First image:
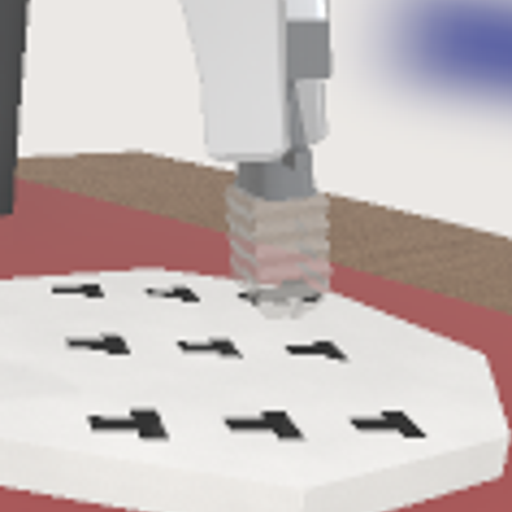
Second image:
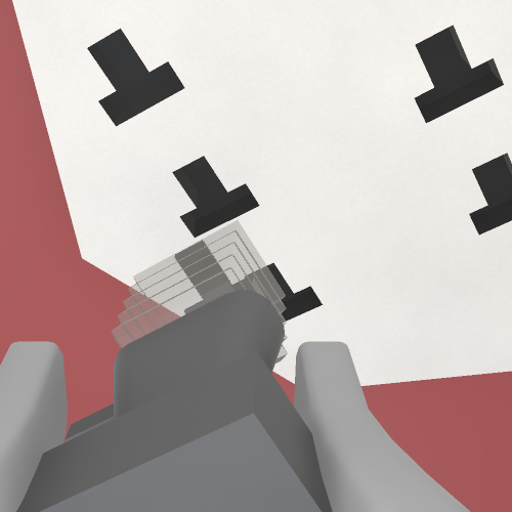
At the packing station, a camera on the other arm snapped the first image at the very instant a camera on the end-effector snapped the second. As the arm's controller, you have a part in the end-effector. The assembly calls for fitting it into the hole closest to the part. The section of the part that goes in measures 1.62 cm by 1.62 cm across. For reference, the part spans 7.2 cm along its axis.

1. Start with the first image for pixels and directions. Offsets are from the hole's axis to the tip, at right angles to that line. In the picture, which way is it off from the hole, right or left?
right
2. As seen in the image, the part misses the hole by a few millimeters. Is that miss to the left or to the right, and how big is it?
To the right, 1.8 mm
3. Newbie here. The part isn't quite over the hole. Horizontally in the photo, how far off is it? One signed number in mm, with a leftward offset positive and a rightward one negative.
-1.8 mm
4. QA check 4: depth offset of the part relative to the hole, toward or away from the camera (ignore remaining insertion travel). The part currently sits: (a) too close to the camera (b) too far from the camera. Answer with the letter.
b
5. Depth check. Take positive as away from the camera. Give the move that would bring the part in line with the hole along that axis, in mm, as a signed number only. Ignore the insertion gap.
-0.7
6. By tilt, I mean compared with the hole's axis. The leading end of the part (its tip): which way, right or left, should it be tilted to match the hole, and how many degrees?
Left, 10°
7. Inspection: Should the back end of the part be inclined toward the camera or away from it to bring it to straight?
The back end should be inclined 3° away from the camera.
